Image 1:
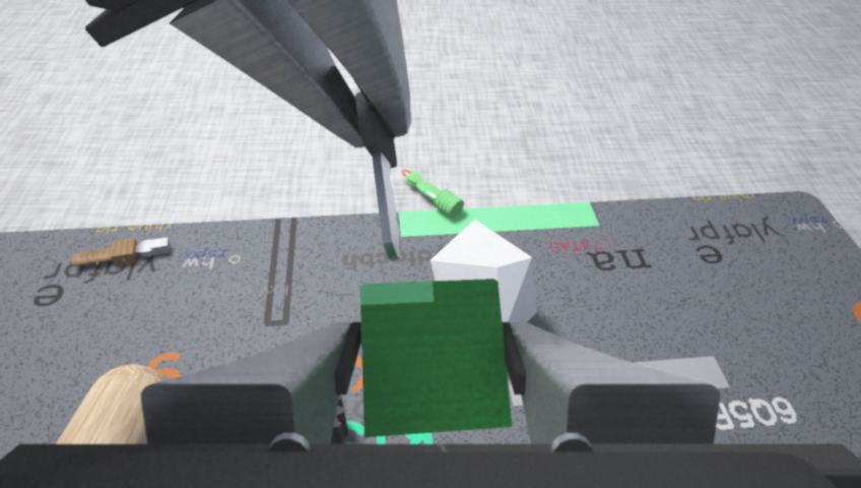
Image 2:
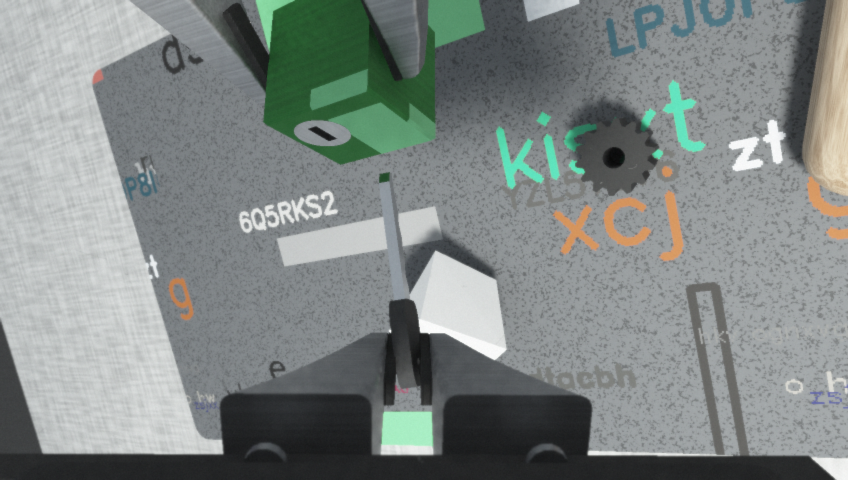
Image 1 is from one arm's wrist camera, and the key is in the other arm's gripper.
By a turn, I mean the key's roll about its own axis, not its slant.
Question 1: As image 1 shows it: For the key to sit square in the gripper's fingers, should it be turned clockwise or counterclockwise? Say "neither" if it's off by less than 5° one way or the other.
Counterclockwise
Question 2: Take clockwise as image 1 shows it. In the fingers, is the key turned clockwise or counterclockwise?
Clockwise
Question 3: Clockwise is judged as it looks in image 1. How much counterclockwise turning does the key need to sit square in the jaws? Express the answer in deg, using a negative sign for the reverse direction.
9.3
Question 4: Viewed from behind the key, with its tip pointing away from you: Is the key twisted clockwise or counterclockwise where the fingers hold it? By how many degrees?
Counterclockwise, 9.3°
